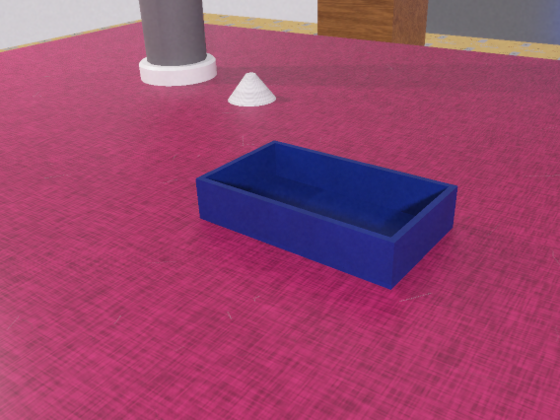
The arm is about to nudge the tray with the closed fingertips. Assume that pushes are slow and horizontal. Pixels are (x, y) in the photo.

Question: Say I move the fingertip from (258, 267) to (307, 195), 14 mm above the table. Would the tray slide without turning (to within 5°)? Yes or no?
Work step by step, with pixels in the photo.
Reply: In the photo, it goes mostly up.
The center of mass is at (323, 209). Projected to the push's height, it's at (323, 203).
The push's line passes left of the center of mass.
Pushing up, left of the center of mass, turns it clockwise.
Answer: No
